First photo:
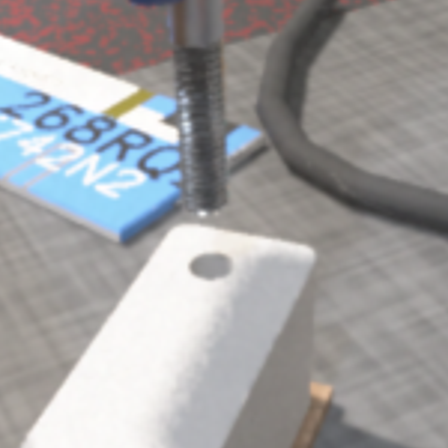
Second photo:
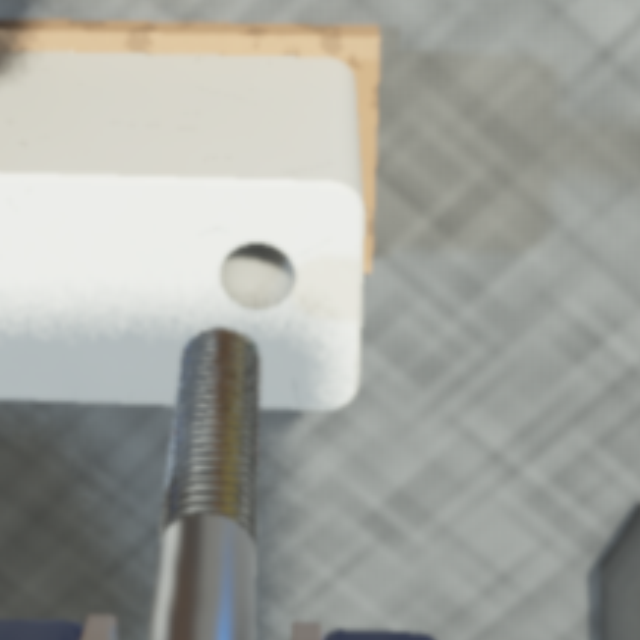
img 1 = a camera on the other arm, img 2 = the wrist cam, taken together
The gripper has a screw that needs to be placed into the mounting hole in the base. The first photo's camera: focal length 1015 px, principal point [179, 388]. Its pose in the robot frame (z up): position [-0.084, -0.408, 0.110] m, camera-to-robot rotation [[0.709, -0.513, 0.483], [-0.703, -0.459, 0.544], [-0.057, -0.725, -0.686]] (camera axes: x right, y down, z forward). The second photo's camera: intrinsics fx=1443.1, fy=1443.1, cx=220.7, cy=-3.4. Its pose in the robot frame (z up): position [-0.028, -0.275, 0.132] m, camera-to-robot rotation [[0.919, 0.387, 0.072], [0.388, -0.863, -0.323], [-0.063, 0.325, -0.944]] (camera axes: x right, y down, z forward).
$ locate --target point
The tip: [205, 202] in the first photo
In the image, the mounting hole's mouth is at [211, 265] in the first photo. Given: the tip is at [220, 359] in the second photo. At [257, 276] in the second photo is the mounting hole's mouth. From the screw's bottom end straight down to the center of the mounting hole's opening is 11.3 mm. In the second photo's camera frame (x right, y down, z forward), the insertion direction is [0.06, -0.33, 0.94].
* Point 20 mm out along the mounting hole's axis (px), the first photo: [205, 129]
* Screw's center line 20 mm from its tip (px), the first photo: [197, 44]
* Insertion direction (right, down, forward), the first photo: [0.06, 0.73, 0.69]
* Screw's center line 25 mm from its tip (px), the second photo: [203, 603]
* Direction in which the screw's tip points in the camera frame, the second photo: [0.04, -0.31, 0.95]
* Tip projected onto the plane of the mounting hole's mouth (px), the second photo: [229, 280]
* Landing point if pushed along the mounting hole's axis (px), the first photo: [208, 276]
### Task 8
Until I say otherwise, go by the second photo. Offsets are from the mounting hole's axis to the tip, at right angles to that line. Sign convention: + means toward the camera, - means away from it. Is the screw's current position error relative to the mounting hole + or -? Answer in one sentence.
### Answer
The error is -.
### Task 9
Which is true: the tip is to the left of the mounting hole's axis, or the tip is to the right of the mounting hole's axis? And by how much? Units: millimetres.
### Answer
Left, 2.2 mm
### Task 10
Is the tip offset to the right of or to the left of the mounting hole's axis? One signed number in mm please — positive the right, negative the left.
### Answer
-2.2
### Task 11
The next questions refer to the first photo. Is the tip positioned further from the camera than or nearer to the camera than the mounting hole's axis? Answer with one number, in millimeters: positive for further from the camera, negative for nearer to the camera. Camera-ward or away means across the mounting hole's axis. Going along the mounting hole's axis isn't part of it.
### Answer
-2.3
